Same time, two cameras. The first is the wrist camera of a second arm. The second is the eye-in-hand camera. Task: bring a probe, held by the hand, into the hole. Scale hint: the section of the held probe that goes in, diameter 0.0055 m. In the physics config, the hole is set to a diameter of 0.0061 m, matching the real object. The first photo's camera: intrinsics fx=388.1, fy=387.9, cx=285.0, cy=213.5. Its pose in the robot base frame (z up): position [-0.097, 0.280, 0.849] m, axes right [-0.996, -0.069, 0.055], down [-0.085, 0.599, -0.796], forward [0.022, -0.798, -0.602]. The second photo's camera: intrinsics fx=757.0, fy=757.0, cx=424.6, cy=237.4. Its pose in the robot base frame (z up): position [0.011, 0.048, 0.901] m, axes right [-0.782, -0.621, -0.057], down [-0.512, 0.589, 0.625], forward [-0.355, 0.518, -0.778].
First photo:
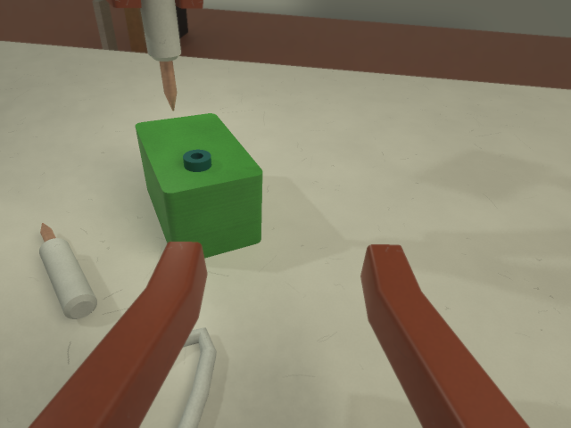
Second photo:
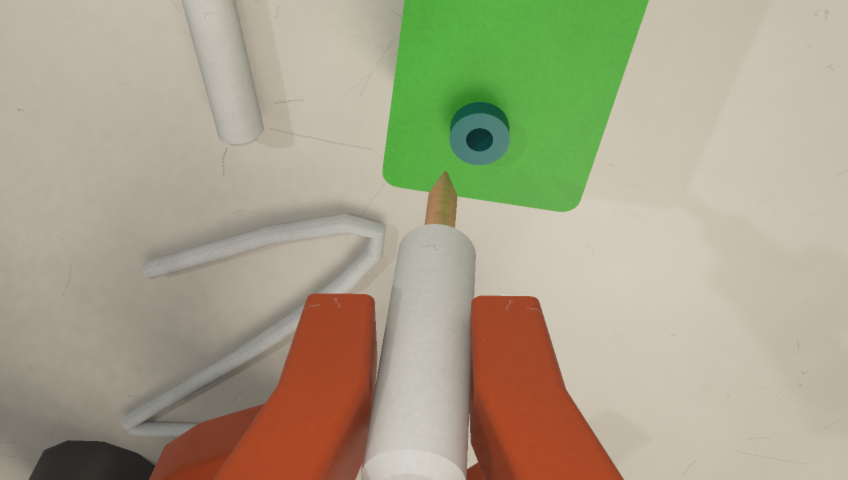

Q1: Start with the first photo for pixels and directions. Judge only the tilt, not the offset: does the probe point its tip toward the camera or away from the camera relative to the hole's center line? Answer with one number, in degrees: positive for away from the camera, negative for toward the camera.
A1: 1
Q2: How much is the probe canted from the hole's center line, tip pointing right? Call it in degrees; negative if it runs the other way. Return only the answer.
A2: 1
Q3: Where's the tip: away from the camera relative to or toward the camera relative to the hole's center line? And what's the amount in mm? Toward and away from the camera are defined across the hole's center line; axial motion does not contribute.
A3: away, 3.1 mm
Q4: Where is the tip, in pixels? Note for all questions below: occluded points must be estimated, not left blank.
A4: [173, 110]
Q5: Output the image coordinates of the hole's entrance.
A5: [197, 156]
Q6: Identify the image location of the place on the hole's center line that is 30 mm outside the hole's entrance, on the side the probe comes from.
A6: [191, 95]
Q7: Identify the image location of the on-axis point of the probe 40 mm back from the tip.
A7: [158, 13]
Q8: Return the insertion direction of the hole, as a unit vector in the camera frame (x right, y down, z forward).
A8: [-0.05, 0.80, 0.60]
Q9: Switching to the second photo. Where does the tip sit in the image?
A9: [445, 172]
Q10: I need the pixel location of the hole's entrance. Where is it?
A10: [479, 139]
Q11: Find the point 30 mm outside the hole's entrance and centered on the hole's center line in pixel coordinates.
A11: [479, 221]
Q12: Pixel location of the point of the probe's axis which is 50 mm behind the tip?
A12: [425, 366]
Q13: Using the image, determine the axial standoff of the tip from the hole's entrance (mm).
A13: 22.3 mm
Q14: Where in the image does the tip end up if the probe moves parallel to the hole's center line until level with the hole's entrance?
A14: [449, 115]
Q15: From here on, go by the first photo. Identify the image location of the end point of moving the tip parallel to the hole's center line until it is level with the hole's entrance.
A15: [178, 154]
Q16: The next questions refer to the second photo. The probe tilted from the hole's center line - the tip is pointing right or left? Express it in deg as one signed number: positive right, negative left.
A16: 1
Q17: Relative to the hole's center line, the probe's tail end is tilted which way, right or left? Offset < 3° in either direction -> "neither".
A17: neither
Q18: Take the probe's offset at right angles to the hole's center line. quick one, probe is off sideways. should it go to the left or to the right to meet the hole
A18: to the right
